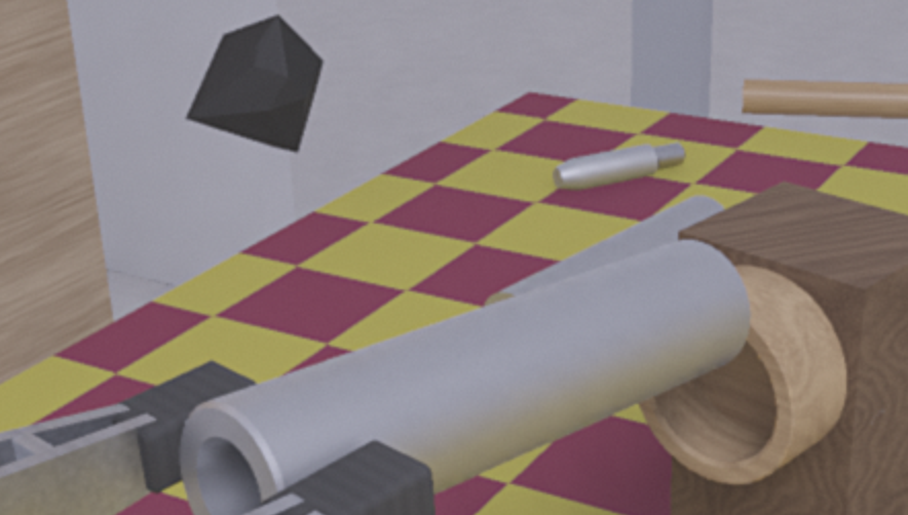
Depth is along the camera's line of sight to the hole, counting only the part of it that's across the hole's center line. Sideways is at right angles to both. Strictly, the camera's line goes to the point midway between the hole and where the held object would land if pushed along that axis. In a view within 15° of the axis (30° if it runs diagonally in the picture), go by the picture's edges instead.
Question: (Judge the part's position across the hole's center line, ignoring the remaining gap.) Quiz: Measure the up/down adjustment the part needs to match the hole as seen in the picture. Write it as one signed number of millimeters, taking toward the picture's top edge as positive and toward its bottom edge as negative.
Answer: -14 mm

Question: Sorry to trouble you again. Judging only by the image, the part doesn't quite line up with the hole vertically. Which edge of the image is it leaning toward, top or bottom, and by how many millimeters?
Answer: Top, 14 mm

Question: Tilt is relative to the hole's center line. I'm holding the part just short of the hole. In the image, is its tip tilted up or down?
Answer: Down

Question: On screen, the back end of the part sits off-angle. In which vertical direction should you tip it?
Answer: Down

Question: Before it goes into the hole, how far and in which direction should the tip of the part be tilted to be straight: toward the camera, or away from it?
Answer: 3° toward the camera

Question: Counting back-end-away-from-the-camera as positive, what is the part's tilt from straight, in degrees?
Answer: -3 degrees

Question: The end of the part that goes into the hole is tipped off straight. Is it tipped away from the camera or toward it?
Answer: away

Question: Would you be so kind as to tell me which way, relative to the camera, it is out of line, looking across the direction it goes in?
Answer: Toward the camera

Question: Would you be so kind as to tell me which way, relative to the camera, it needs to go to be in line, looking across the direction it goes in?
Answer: Away from the camera
